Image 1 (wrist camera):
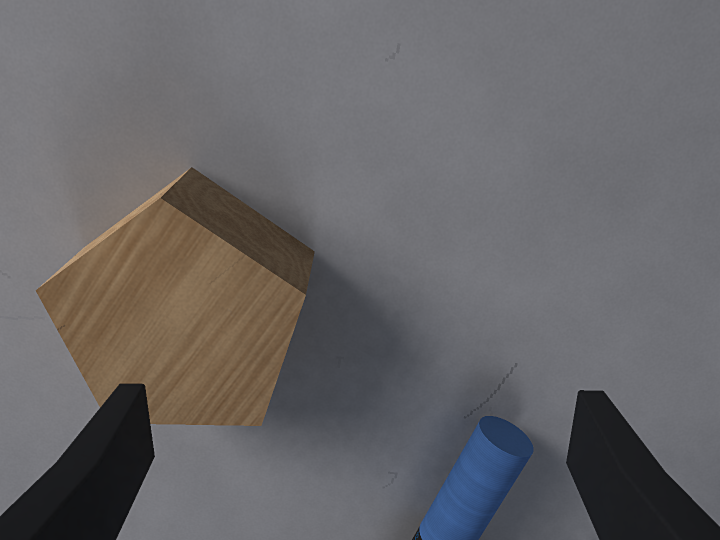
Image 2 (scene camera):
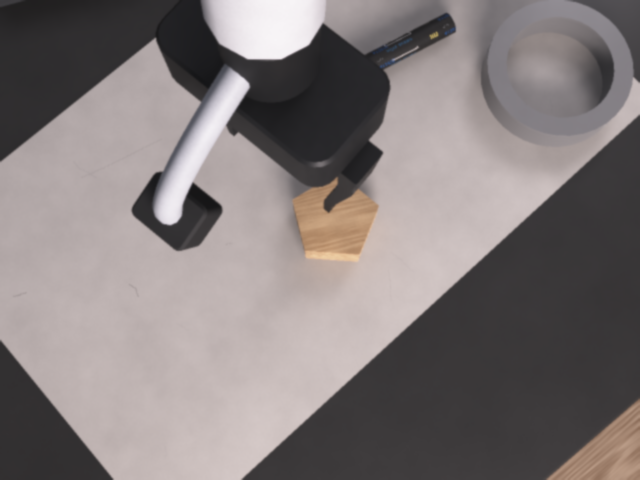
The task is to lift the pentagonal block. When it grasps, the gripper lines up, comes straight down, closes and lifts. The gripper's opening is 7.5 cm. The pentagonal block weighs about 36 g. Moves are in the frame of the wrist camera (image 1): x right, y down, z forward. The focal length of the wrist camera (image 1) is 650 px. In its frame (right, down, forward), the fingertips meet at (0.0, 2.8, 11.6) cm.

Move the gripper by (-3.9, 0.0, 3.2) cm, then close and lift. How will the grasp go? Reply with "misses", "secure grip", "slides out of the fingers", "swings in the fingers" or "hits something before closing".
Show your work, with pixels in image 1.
Open fingertips: (24, 387) and (353, 392)
Their height above the table: 2.9 cm
Way in: clear.
Between the pads: nothing. They close 0.3 cm short of it.
Answer: misses
